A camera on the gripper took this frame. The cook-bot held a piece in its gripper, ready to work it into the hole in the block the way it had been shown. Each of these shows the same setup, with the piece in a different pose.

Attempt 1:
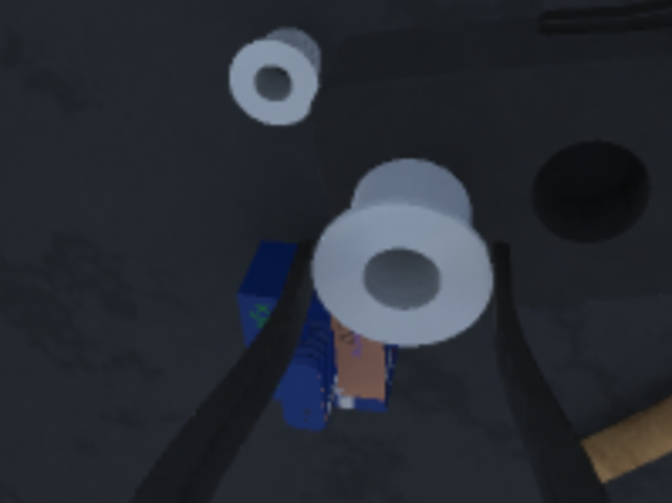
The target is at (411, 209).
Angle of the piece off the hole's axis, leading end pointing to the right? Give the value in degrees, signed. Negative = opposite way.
0

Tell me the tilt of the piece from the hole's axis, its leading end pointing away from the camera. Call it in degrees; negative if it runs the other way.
0

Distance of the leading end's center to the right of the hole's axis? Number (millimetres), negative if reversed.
0.0

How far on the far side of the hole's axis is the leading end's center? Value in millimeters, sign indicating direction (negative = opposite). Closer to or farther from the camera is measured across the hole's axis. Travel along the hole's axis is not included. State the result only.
0.0

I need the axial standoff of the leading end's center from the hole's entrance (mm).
0.5

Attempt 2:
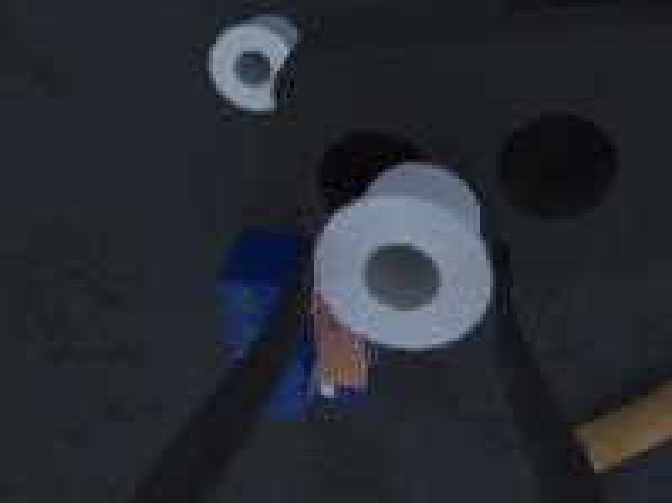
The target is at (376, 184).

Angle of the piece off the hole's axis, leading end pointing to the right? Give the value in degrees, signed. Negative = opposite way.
+6

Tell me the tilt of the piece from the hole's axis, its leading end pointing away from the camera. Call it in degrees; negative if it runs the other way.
+4

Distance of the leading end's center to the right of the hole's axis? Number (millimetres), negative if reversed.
+10.5

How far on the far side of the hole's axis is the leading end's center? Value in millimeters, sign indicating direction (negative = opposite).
+4.8

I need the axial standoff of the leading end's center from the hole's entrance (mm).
2.3

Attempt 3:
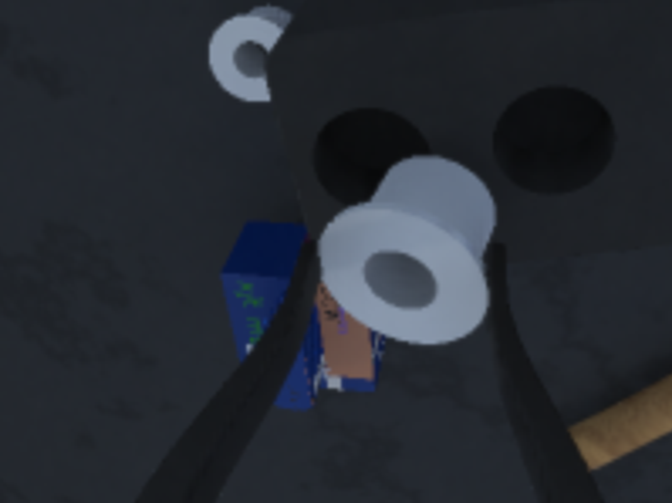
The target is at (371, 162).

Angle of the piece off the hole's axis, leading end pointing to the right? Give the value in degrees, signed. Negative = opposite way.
+14

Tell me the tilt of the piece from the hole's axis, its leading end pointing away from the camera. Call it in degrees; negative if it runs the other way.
-7

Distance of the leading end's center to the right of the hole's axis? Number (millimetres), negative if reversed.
+15.1

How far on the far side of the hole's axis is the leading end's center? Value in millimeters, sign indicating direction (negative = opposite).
+5.9

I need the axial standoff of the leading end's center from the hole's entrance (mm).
3.5

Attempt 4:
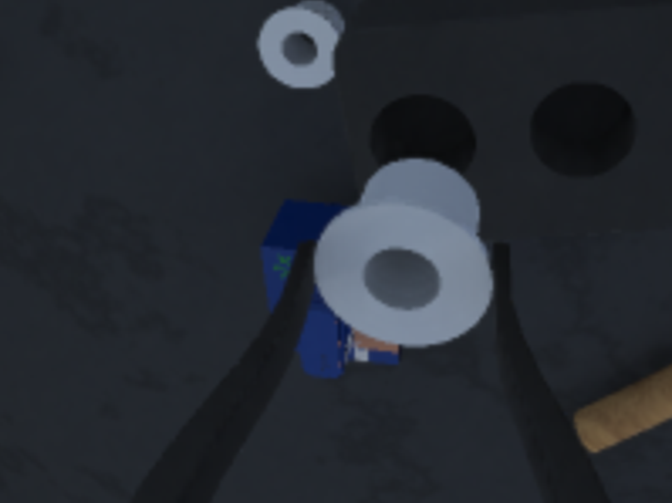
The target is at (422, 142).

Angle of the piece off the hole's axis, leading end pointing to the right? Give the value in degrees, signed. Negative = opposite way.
+3

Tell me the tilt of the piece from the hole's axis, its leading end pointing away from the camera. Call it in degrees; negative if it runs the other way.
-1

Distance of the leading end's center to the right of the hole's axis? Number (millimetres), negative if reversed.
+2.4

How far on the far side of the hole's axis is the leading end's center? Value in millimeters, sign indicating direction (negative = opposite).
+2.1

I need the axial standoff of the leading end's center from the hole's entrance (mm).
25.1

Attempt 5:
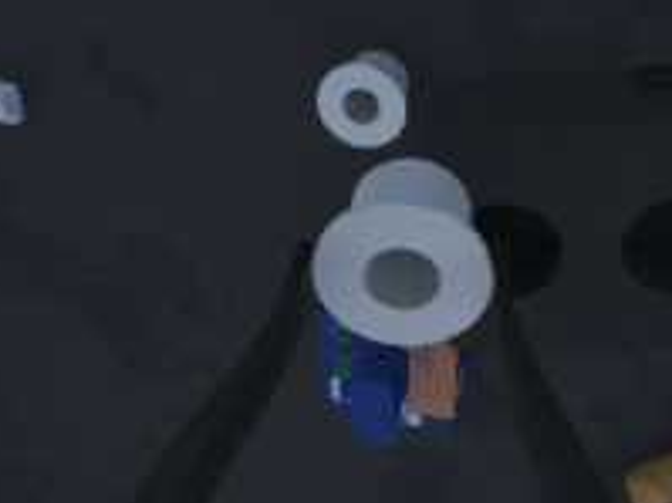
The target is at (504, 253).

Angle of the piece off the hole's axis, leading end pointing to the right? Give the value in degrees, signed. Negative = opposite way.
-6

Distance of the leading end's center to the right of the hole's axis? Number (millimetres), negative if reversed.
-21.5

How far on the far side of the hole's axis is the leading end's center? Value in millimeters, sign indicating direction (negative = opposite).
-7.0

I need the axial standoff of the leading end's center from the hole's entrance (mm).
1.4

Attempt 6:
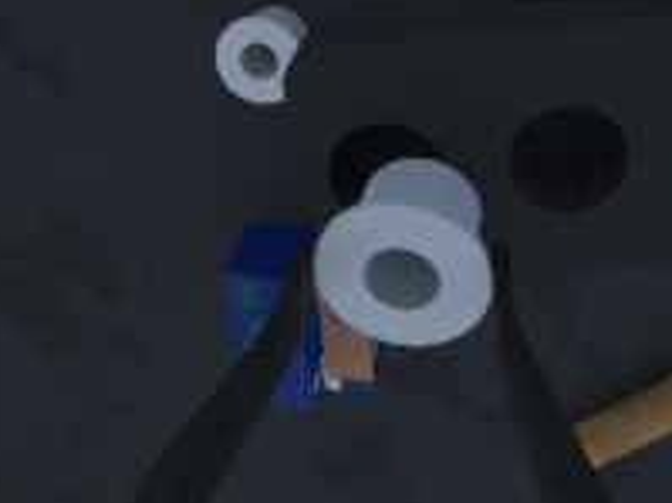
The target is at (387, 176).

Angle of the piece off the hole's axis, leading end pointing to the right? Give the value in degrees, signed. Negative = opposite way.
+5

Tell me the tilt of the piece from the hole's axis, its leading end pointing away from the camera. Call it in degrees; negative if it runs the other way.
-1

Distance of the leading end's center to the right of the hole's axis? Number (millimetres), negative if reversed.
+8.2

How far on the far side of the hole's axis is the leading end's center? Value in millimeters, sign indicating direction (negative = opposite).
+5.2

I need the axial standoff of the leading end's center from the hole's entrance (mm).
2.6

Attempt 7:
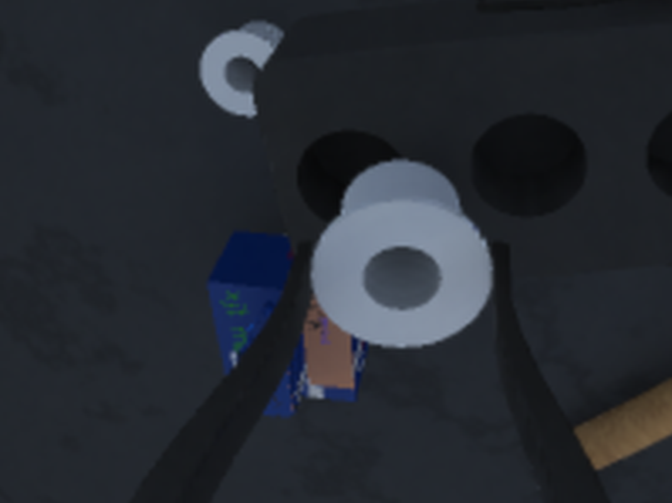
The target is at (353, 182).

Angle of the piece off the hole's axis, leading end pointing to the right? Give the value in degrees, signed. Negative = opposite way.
-5

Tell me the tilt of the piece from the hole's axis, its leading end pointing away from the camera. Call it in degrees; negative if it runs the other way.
+3

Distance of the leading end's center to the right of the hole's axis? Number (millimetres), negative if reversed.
+11.5

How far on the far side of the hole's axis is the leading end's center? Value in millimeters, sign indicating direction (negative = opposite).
+0.9

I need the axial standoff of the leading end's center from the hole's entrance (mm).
6.4

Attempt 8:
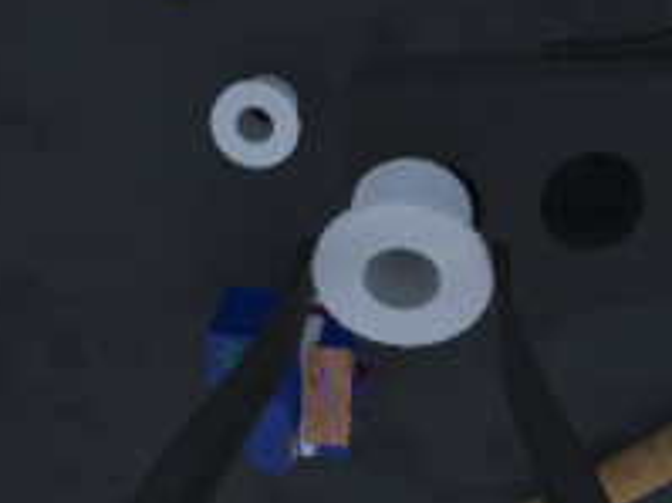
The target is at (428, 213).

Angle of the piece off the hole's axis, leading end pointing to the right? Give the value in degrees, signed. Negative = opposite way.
+6

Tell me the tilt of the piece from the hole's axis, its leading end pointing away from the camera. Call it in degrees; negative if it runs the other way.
-8

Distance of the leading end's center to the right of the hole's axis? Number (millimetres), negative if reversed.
-3.6

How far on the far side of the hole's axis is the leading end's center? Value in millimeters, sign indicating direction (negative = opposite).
-5.7

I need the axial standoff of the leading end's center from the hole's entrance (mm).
9.5
